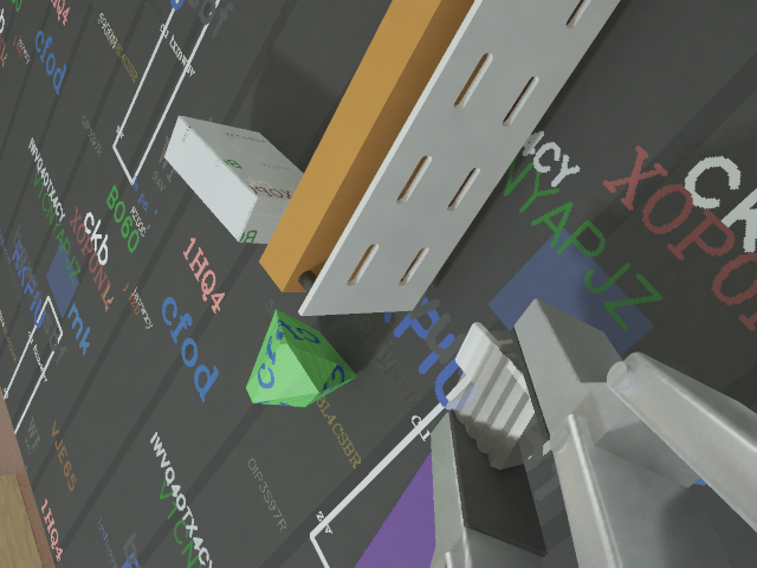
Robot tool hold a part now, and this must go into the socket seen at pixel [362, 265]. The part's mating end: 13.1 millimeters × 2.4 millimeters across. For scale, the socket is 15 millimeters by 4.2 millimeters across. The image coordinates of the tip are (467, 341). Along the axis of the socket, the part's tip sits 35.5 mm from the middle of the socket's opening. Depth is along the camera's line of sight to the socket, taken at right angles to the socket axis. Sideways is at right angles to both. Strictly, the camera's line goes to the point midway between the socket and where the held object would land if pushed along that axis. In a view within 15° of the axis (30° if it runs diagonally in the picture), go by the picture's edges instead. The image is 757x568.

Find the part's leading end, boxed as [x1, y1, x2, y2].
[455, 322, 478, 360]
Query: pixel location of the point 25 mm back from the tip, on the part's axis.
(528, 409)
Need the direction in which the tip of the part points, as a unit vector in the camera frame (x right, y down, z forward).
[-0.48, -0.57, 0.66]
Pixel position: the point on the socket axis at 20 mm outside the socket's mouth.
(405, 313)
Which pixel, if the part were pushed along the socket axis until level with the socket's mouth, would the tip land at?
(387, 255)
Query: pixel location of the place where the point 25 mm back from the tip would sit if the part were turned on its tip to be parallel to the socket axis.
(534, 414)
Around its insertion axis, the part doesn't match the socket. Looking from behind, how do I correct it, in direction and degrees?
Clockwise by 8°
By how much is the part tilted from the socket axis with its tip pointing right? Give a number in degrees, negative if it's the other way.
1
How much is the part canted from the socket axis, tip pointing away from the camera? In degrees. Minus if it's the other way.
11
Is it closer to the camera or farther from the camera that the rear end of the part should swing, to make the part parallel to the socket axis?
farther
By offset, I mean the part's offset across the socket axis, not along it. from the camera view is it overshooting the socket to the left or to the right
to the right
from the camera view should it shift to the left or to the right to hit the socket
to the left
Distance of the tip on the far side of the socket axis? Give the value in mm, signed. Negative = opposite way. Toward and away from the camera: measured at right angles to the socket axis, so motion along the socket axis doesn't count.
5.0
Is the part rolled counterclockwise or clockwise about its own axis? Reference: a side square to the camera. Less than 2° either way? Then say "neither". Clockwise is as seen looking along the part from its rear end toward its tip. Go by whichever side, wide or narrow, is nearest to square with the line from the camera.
counterclockwise
